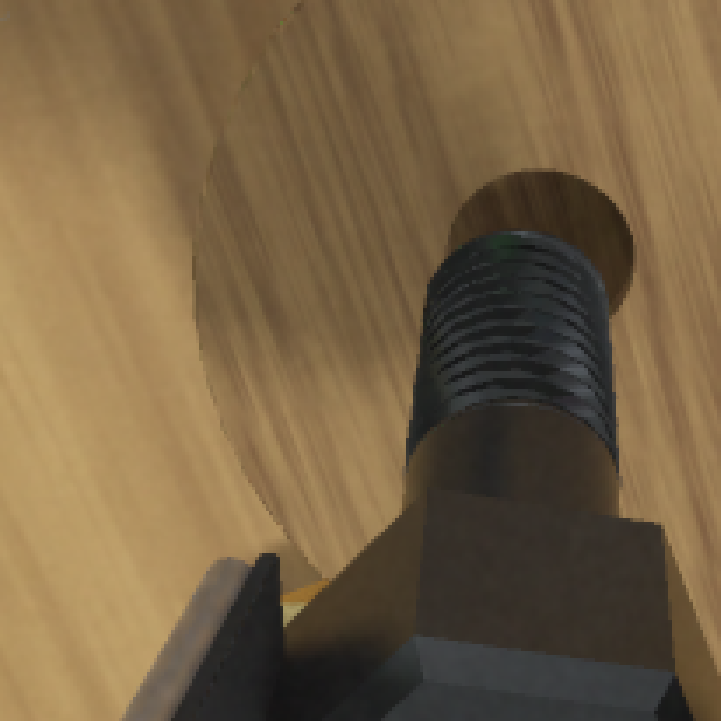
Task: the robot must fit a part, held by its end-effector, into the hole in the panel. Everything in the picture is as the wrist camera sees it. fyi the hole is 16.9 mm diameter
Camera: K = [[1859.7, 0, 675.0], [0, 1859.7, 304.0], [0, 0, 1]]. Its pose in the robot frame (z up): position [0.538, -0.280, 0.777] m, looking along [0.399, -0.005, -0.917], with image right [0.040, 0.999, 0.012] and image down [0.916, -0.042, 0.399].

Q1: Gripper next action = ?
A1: Swing the part's back end 4° left and 6° closer to the camera, pivoting on its tip. Move the part 1.4 mm right and 1.1 mm closer to the camera. Then slide it straight in.

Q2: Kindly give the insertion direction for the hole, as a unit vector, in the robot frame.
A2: [0.00, 0.00, -1.00]

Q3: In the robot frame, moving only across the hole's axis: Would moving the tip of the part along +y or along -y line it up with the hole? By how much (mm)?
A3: +y, 1.6 mm

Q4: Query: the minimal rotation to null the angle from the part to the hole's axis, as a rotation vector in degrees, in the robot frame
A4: [3, -6, 0]
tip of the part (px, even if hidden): (517, 306)
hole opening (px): (541, 258)
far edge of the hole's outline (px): (528, 343)
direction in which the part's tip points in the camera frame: [-0.06, -0.49, 0.87]
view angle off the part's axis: 30°
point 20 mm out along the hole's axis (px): (527, 353)
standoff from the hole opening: 8.7 mm
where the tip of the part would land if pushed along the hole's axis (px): (523, 267)
